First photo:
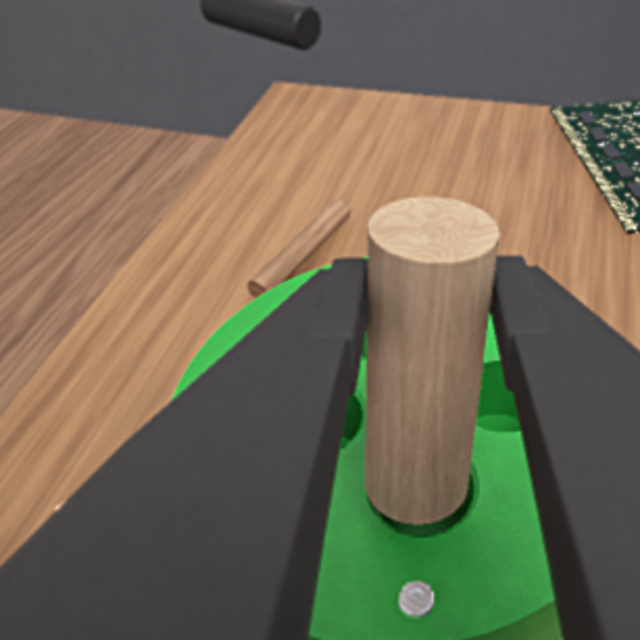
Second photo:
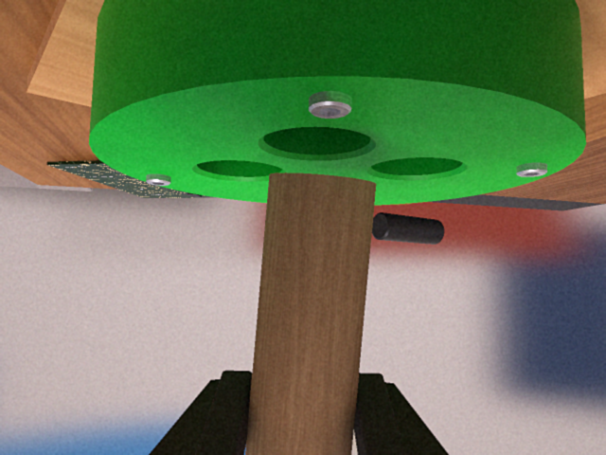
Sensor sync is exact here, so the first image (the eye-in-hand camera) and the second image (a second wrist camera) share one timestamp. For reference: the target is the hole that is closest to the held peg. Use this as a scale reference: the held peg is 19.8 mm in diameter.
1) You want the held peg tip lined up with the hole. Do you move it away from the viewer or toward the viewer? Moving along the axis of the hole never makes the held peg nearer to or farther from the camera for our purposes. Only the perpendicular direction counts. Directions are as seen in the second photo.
away

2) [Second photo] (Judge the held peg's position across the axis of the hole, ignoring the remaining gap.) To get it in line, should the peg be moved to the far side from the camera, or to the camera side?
To the far side from the camera, 4 mm.

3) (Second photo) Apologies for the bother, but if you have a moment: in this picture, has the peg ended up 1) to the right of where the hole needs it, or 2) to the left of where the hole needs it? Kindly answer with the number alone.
1

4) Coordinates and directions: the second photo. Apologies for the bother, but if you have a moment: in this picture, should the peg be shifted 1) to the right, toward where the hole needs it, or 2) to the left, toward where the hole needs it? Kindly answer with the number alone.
2

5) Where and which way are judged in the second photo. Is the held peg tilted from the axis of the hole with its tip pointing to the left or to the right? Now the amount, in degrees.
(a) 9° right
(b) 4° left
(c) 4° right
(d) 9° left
c

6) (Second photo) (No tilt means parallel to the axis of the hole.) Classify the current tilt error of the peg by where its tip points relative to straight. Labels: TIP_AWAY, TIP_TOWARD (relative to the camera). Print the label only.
TIP_TOWARD

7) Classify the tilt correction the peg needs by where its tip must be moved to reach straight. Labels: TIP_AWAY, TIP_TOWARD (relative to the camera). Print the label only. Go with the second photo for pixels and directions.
TIP_AWAY
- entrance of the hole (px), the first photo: [422, 484]
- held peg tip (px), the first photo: [416, 480]
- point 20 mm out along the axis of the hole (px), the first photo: [421, 423]
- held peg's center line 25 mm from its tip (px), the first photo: [423, 382]
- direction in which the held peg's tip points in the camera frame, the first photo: [-0.07, 0.85, 0.53]
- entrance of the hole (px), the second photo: [316, 145]
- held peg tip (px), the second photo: [322, 179]
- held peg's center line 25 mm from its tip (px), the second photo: [310, 313]
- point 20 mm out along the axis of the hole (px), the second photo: [315, 248]
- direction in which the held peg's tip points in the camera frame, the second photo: [0.09, -1.00, -0.02]
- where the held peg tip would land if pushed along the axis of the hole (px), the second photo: [323, 140]
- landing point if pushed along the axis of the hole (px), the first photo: [417, 502]
